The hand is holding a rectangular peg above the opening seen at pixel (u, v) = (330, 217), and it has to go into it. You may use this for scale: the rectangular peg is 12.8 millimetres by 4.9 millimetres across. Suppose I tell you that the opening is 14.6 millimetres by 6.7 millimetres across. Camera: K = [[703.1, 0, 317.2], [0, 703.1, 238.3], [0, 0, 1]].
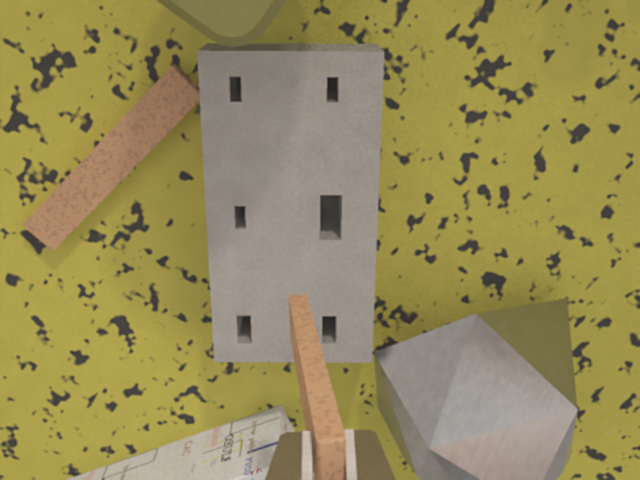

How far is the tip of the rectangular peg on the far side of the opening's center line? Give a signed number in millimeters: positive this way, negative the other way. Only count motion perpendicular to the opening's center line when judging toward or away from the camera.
+16

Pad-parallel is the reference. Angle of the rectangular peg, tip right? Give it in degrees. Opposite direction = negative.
-6

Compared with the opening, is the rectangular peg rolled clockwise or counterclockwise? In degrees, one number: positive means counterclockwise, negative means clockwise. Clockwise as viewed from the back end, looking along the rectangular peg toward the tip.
+2

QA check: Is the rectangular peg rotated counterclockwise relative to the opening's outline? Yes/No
Yes

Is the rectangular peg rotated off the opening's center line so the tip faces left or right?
Left

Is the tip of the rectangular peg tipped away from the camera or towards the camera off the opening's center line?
Away

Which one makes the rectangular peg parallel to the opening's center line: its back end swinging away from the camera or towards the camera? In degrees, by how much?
7 deg away
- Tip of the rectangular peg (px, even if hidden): (298, 316)
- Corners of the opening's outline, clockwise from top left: (320, 194), (342, 194), (341, 240), (319, 239)
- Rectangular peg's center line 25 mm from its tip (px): (306, 354)
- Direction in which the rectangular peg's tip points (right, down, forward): [-0.10, -0.25, 0.96]
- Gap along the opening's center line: 33 mm
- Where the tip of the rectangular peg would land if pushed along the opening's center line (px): (300, 266)
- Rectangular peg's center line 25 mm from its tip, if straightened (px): (296, 366)
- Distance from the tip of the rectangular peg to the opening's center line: 19 mm
